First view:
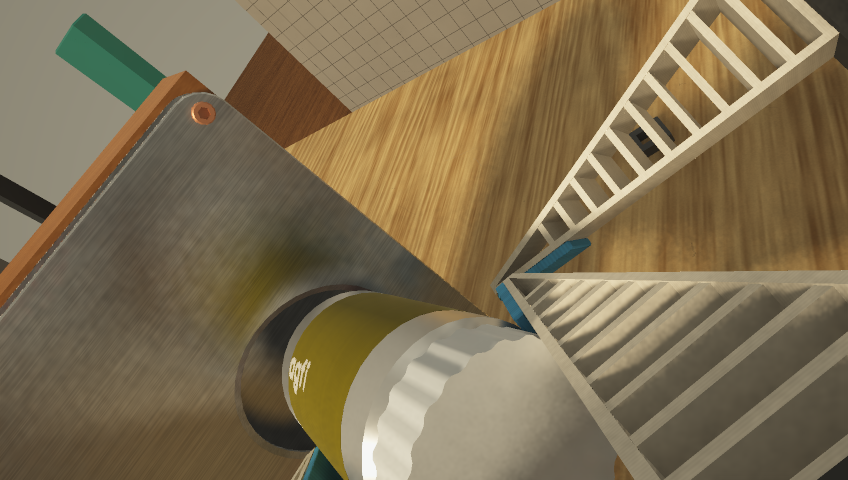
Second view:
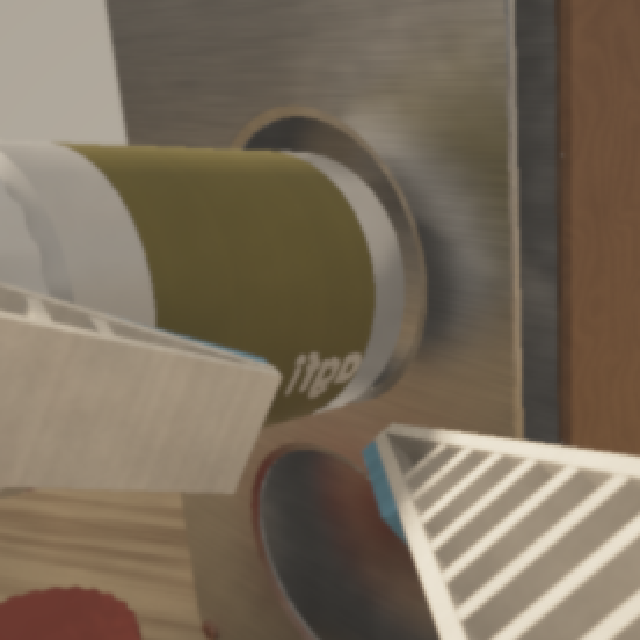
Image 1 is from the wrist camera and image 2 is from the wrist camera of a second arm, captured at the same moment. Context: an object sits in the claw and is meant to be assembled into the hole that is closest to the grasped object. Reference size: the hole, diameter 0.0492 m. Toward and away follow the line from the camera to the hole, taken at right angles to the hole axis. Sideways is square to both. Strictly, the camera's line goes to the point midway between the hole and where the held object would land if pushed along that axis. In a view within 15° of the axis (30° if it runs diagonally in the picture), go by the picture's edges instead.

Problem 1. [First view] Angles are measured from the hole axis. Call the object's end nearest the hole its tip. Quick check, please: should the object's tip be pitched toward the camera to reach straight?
Yes
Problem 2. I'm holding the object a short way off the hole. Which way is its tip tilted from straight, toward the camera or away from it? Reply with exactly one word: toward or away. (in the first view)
away
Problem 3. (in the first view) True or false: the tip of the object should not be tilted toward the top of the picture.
False
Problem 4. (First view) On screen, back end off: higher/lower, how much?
Higher, 3.9°
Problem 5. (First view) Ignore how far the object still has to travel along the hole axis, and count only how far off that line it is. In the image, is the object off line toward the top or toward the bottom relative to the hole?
Toward the top
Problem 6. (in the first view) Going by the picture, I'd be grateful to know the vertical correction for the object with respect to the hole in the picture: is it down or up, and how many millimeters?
Down, 7 mm
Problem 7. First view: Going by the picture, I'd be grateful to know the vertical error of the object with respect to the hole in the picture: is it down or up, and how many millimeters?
Up, 7 mm
